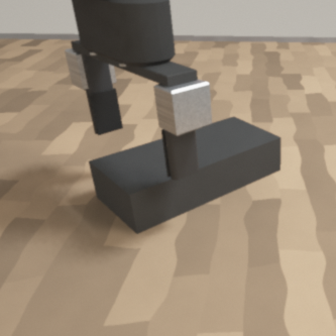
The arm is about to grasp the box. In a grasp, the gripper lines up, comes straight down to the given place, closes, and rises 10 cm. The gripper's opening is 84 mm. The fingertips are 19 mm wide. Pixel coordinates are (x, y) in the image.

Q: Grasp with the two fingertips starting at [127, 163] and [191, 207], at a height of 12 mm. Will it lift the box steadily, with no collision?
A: Yes.
